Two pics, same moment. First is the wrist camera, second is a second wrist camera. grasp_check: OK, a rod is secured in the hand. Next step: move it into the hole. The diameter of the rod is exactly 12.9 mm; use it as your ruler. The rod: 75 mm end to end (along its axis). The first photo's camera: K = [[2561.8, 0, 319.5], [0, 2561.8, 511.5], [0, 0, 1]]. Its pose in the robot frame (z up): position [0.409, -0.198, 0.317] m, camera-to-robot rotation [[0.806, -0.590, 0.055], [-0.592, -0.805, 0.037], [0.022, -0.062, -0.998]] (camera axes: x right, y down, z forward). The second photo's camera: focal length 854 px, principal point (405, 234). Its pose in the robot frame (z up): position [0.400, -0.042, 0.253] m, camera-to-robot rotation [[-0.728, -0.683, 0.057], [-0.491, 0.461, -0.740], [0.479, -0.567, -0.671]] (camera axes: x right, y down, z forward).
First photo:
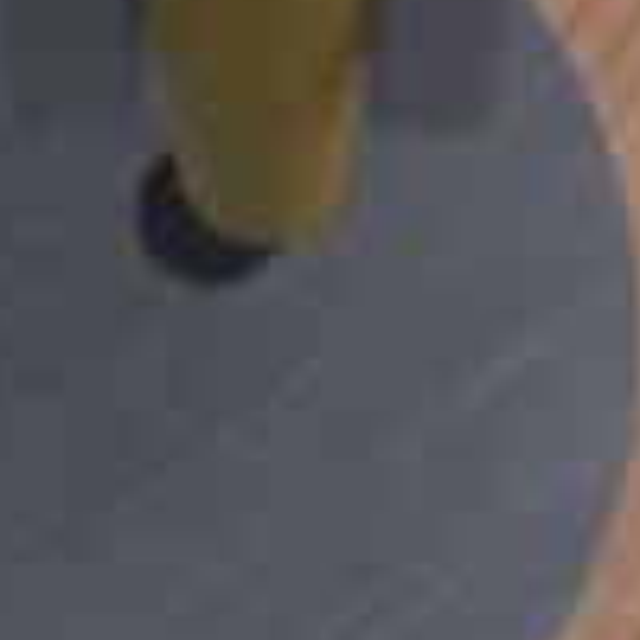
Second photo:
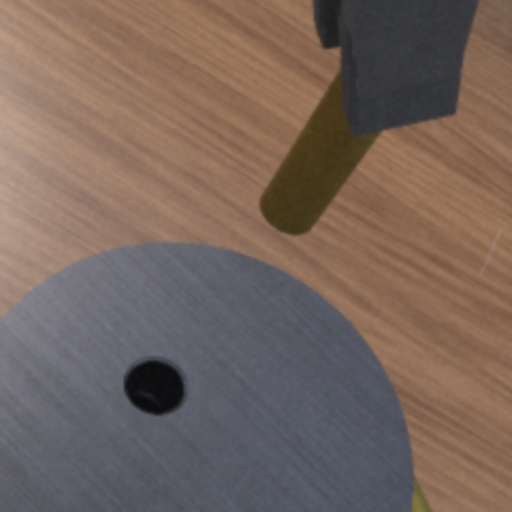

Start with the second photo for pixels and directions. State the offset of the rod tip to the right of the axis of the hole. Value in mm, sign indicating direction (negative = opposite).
3.6
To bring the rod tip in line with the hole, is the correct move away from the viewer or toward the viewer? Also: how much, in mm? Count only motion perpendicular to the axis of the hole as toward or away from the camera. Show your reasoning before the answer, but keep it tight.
Tip at (287, 210), hole at (156, 385)
Gap along the axis ≈ 70.5 mm
Pushed straight in, it lands at (186, 364)
Its miss has a component of 33.6 px away from the viewer
Scale that way ≈ 3.35 px/mm
Offset = 33.6 / 3.35 = 10.0 mm
Answer: toward, 10.0 mm
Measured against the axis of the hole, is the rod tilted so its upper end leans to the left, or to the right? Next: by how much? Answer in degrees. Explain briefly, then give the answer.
Tip at (287, 210)
20 mm back along its center line: (327, 152)
If it were straight, that would be at (326, 151)
The difference has a component of 0.5 px to the right
At about 5.1 px/mm, that's 0.5 / 5.1 = 0.1 mm
Its upper end leans asin(0.1 / 20) = 0° that way
Answer: 0 degrees
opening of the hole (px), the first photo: (208, 209)
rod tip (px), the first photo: (262, 161)
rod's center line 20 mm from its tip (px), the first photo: (259, 103)
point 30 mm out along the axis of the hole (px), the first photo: (201, 151)
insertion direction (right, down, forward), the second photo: [-0.48, 0.57, 0.67]
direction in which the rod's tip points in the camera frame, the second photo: [-0.48, 0.56, 0.68]
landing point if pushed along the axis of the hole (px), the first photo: (262, 295)
